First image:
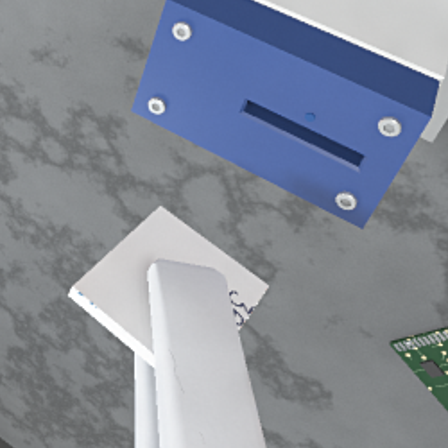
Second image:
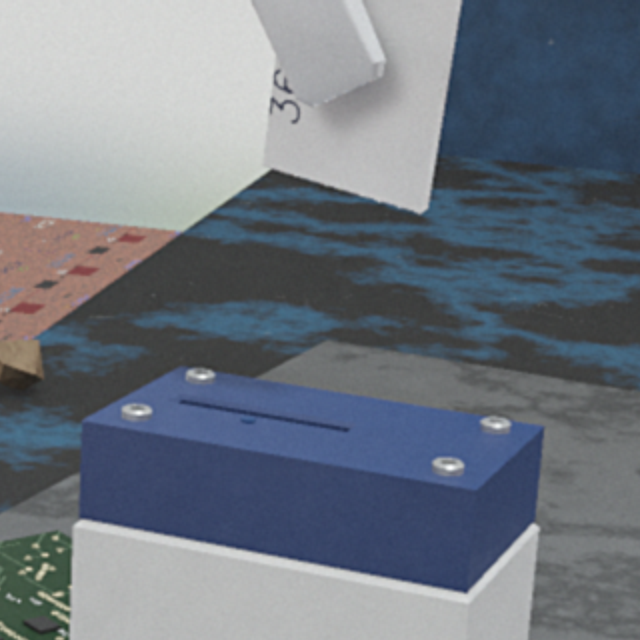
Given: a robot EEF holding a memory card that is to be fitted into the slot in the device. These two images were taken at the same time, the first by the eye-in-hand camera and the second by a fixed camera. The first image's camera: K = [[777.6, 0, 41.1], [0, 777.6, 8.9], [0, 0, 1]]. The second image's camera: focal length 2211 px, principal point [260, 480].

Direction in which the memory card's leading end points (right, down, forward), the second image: [-0.11, 0.85, 0.51]
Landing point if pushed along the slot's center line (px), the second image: [329, 401]
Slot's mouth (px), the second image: [262, 412]
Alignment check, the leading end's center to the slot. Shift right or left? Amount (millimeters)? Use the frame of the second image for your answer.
9.2 mm left
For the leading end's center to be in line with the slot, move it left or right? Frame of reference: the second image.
Left
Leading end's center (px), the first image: [211, 247]
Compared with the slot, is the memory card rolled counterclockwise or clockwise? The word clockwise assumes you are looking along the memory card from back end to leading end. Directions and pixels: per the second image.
Clockwise
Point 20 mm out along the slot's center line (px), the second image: [270, 270]
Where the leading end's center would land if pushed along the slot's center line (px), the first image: [258, 156]
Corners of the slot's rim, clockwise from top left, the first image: [247, 101], [364, 157], [357, 168], [242, 112]
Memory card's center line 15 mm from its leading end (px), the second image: [358, 83]
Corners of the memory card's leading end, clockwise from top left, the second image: [262, 166], [269, 161], [427, 209], [421, 214]
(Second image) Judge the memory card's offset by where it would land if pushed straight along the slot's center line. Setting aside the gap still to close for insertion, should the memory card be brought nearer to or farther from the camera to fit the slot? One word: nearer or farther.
nearer
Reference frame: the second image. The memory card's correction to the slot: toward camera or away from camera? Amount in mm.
Toward camera, 7.8 mm.
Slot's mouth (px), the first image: [301, 134]
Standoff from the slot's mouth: 30.4 mm
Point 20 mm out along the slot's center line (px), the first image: [274, 192]
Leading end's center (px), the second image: [343, 187]
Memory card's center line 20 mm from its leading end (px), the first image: [163, 302]
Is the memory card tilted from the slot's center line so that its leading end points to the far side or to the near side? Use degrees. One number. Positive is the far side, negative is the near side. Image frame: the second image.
12
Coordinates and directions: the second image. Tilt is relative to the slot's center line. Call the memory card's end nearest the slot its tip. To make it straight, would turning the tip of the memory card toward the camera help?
Yes
